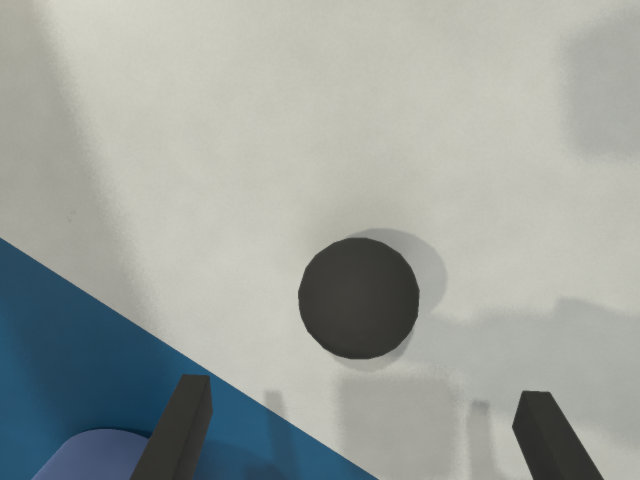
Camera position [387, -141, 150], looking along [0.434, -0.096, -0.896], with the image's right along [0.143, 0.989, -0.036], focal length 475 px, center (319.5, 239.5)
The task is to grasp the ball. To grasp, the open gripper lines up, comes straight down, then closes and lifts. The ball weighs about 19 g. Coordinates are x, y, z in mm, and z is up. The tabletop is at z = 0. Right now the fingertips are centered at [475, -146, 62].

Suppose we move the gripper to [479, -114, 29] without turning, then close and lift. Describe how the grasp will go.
A finger hits the ball on the way in.

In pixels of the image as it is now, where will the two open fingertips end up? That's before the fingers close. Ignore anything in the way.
[341, 317] and [587, 329]

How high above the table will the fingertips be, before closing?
29 mm
